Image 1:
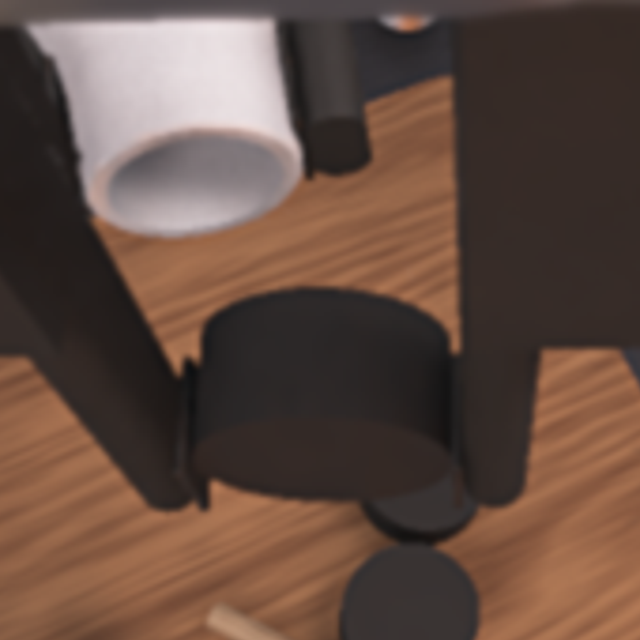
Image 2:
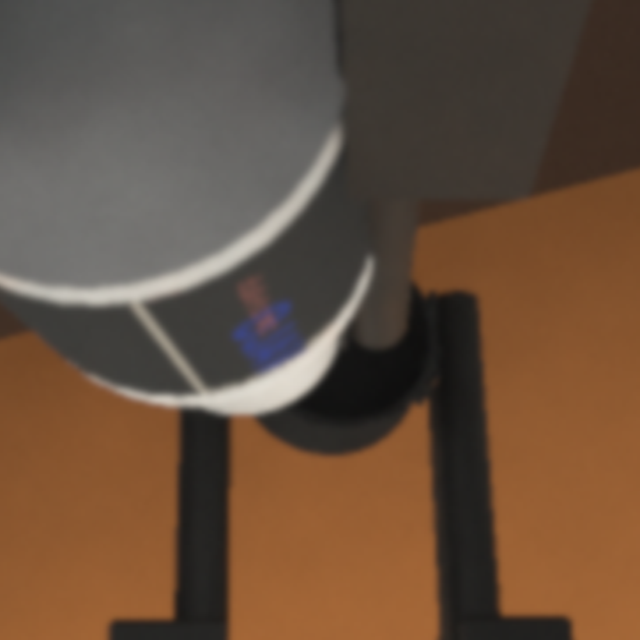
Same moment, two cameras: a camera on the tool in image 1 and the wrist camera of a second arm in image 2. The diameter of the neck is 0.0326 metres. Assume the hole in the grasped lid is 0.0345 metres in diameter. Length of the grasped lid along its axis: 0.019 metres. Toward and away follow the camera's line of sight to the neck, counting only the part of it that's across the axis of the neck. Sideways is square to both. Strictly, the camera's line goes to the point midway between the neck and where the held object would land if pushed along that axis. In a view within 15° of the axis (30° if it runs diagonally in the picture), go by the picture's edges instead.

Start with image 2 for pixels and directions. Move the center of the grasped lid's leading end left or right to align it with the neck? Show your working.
Leading end at (341,332), neck at (245,320)
Gap along the axis ≈ 27.2 mm
Pushed straight on, it lands at (326,283)
Its miss has a component of 89.0 px right
Scale that way ≈ 5.95 px/mm
Offset = 89.0 / 5.95 = 15.0 mm
Final answer: Left
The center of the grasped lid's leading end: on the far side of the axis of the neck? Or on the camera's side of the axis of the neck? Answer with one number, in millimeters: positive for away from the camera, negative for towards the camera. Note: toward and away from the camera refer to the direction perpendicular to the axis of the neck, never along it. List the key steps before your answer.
Image 2: leading end at (341,332), neck at (245,320)
Image 1: leading end at (327,342), neck at (196,185)
Let g be the gap along the axis, d the offset away from image 2's camera, and s the offset to the right in image 2
s ≈ 14.9 mm
In image 2 it looks 10.5 mm out along the axis: 0.36 g - 0.93 d + 0.1 s = 10.5
In image 1 it looks 25.8 mm out along the axis: 0.87 g + 0.48 d + 0.13 s = 25.8
Solving: g = 27.0 mm, d = 0.8 mm
Final answer: 0.8
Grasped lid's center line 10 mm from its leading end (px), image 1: (325,404)
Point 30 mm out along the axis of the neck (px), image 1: (234,367)
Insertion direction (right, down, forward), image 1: [-0.24, -0.93, 0.27]
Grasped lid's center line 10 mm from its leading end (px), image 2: (334,351)
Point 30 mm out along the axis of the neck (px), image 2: (271,370)
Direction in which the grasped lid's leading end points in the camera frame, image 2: [0.15, -0.36, -0.92]
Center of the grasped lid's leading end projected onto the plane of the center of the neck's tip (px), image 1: (290,184)
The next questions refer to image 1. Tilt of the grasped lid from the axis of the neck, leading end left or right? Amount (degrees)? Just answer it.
13° right
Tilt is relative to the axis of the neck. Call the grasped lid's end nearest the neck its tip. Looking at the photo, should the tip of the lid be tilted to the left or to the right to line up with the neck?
To the left.
